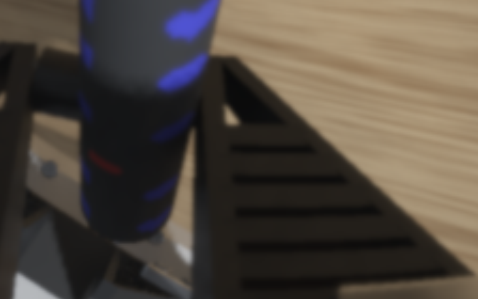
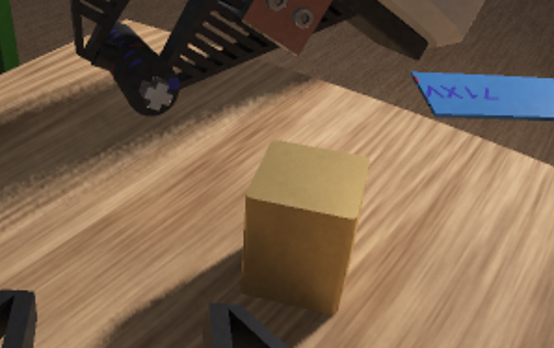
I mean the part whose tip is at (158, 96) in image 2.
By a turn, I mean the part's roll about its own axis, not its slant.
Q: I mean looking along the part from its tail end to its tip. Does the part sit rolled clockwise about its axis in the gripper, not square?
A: Yes

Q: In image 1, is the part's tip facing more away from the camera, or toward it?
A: Away
